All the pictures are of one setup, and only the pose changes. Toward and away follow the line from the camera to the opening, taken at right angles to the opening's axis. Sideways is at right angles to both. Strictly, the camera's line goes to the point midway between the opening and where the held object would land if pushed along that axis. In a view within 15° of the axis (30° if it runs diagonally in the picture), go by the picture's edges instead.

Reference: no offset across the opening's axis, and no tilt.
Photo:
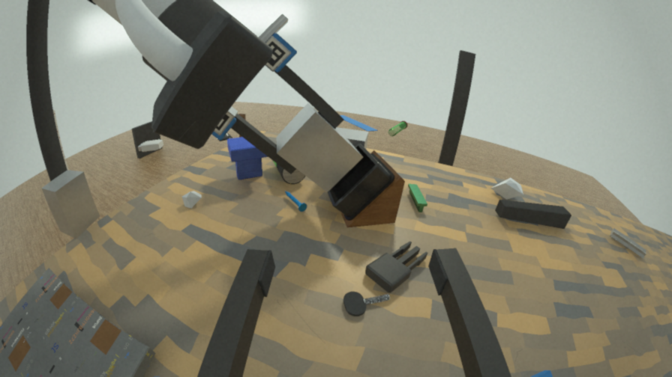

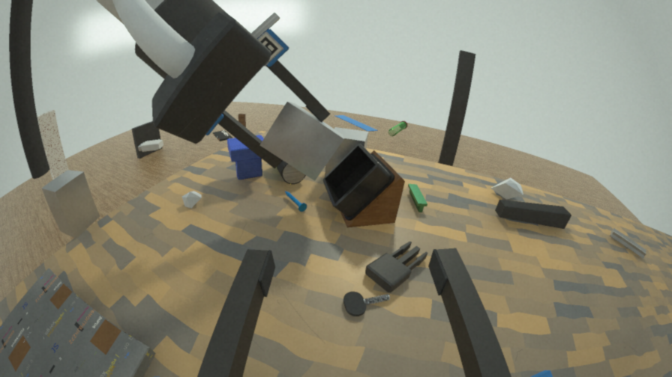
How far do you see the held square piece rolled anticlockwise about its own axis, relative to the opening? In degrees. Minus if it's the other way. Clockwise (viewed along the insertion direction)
1
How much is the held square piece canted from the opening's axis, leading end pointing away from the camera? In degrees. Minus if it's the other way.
-19
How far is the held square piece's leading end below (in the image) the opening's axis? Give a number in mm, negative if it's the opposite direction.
0

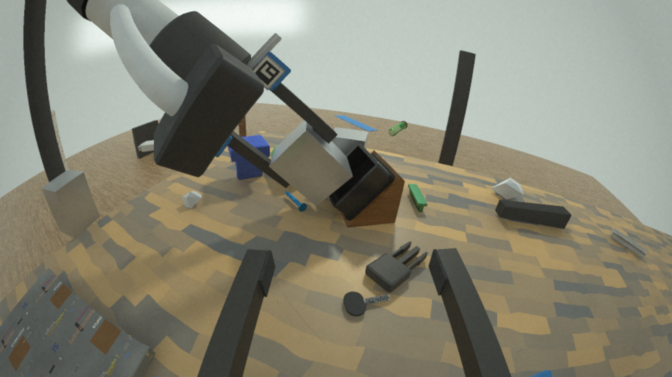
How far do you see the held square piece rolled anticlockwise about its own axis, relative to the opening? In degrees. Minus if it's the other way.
-7
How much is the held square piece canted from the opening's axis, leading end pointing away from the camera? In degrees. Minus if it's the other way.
-4
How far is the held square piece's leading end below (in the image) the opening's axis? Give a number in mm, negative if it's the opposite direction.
13

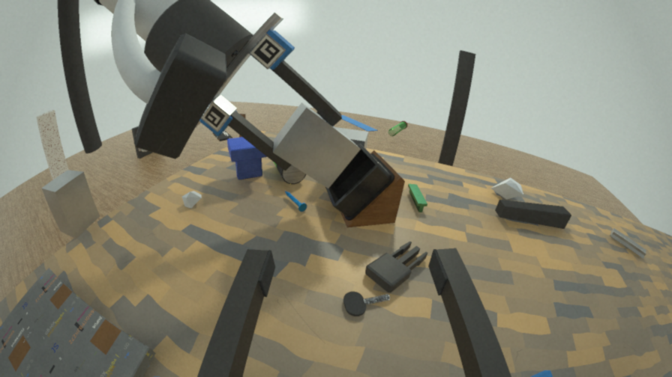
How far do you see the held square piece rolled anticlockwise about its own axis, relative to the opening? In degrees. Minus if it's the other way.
2
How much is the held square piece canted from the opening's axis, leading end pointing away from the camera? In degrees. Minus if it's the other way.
-4
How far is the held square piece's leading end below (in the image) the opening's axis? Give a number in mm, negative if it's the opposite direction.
-2

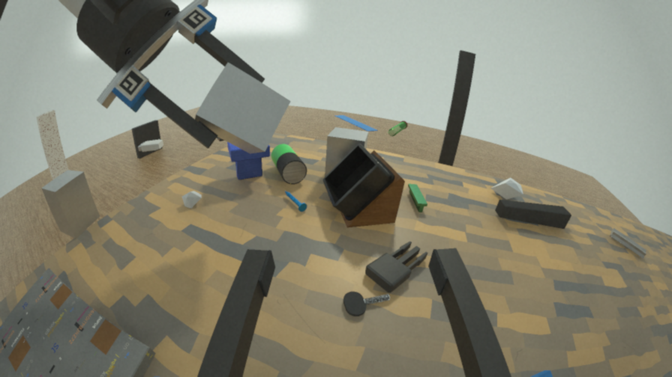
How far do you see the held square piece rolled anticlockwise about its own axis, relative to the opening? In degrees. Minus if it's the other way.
30
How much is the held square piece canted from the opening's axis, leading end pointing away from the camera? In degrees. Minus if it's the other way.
5
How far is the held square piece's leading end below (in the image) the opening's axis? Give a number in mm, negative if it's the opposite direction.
13

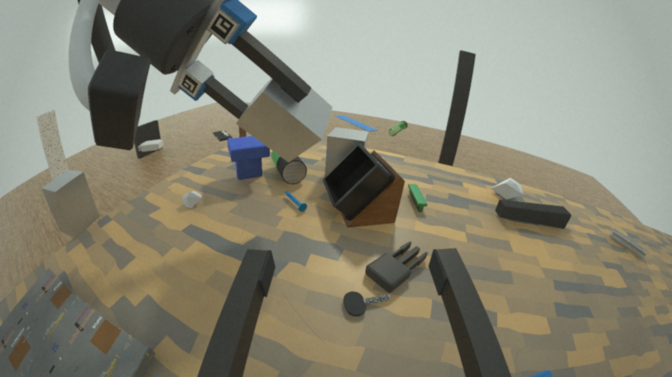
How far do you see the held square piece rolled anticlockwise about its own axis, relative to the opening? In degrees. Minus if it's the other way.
-33
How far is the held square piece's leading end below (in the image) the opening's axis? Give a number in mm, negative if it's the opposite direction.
-3

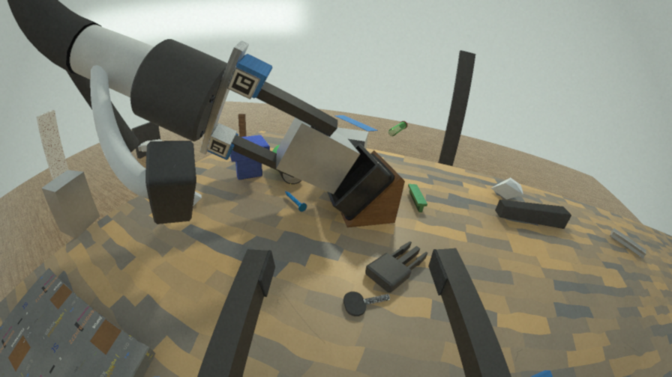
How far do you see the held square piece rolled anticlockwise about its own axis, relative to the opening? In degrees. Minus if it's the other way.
0
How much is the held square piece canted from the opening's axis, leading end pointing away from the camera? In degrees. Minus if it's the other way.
-3
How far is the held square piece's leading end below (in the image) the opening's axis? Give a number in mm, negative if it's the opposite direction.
-1
